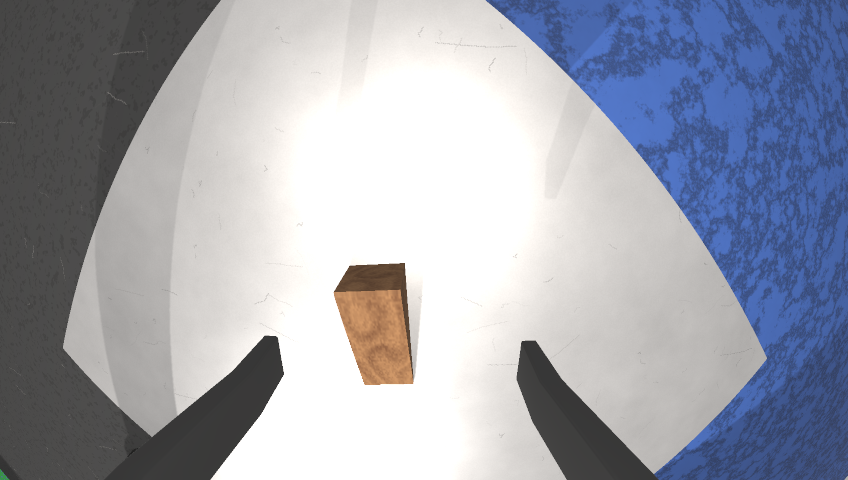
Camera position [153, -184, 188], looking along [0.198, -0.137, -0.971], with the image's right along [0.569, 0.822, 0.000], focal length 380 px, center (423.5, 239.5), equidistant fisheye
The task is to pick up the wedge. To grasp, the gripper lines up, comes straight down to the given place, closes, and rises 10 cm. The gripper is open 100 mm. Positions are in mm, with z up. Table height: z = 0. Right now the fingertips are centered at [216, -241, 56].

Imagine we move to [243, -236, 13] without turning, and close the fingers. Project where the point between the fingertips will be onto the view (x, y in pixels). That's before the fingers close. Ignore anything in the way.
[440, 352]

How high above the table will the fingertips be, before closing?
13 mm

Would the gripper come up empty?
Yes.

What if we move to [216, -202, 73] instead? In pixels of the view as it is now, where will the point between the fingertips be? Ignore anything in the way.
[483, 335]

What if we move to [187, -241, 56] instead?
[353, 309]

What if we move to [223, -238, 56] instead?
[412, 373]

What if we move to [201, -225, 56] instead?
[408, 317]

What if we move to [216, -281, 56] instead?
[324, 403]

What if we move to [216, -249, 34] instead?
[385, 346]
